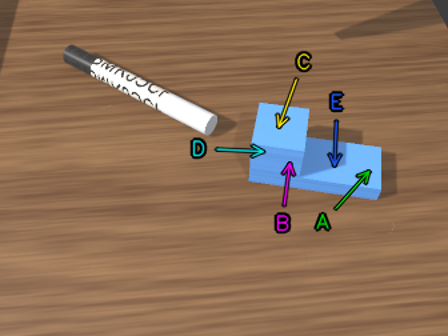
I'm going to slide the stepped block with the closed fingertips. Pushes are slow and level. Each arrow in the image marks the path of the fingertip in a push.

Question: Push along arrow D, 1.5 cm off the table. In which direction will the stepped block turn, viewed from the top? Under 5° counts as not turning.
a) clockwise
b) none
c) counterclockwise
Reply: b
